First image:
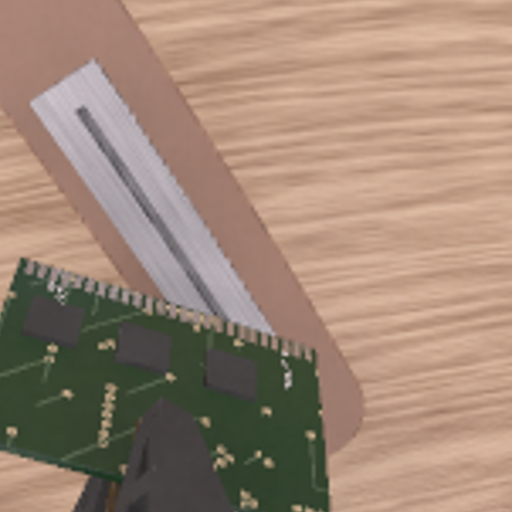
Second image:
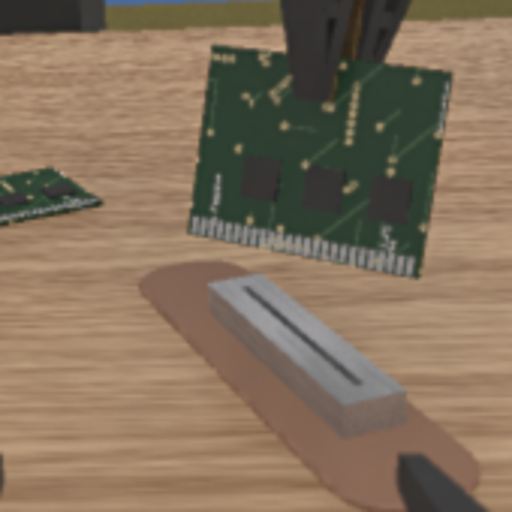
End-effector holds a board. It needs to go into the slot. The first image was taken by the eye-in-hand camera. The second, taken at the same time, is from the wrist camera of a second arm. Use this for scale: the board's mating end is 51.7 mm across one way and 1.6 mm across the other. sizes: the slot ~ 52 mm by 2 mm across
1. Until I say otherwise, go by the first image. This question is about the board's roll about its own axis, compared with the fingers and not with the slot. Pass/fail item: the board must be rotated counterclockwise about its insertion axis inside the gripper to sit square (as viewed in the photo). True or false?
False
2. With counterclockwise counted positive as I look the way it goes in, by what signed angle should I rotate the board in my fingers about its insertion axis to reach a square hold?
-19°
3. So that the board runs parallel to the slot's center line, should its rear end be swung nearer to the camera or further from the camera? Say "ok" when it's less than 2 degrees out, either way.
nearer
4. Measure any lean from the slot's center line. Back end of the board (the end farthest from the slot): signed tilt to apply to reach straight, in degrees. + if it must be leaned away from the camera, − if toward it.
-14°
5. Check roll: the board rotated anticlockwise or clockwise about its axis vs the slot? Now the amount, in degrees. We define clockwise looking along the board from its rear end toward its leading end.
anticlockwise, 38 degrees
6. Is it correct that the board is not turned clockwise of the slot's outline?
Yes
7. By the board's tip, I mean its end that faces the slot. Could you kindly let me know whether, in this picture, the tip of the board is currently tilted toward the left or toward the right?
The tip is tilted toward the right.
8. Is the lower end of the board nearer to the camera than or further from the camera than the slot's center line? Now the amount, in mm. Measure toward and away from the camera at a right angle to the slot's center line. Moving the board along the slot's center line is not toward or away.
further, 9.3 mm
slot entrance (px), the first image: (163,230)
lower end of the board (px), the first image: (171,306)
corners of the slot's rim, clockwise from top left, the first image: (75,112), (85,106), (242,339), (233,344)
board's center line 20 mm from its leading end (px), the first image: (162,386)
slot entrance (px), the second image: (297,331)
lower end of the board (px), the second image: (298,255)
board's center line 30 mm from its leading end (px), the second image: (319,107)
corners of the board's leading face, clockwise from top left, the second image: (189,234), (193,234), (417,278), (414,279)
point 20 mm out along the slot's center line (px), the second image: (296,237)
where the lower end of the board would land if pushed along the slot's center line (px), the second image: (298,312)
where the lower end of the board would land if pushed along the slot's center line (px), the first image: (166,280)
